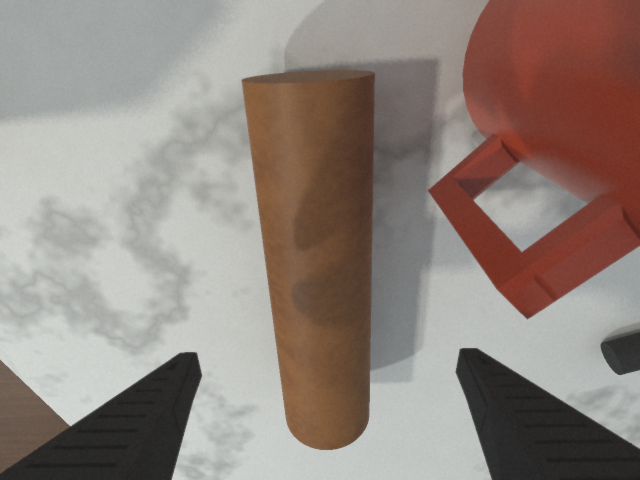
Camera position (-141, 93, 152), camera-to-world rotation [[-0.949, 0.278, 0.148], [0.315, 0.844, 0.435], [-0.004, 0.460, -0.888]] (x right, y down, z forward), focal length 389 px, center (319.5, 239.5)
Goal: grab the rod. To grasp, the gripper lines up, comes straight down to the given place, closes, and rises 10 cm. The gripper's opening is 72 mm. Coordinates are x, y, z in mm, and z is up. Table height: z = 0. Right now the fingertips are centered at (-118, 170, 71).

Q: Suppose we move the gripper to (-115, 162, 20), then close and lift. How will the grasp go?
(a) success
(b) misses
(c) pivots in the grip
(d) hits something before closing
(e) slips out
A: a
